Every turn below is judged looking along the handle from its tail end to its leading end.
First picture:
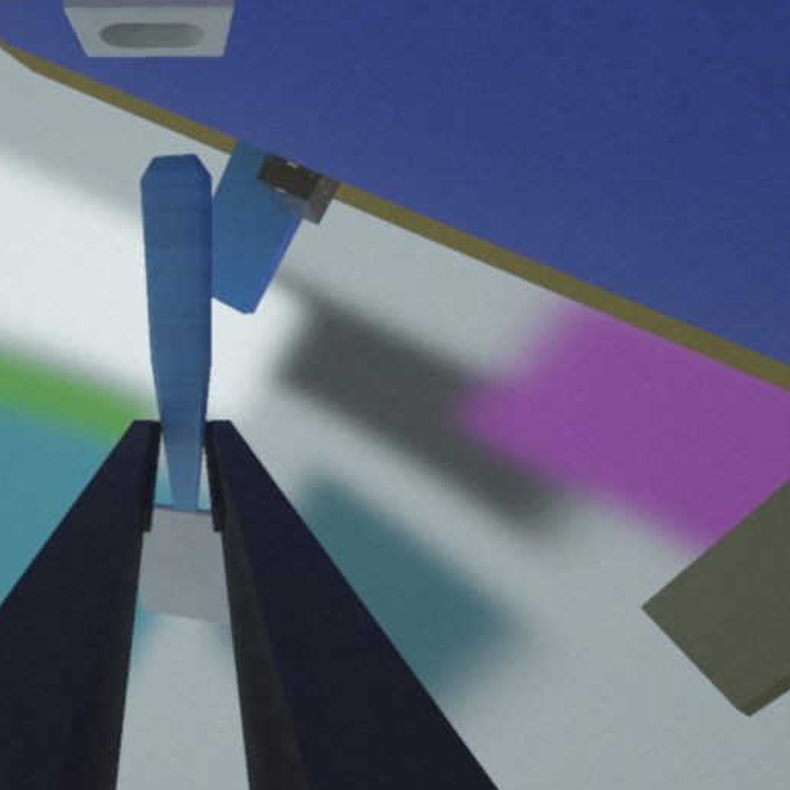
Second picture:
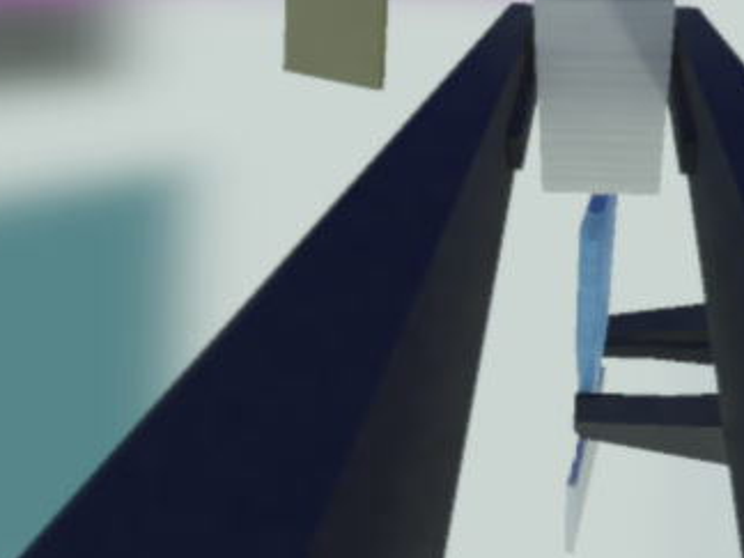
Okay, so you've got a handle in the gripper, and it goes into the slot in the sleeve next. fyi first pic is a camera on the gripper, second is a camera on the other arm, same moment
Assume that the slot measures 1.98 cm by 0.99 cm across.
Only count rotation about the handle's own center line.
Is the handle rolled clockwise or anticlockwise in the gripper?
anticlockwise
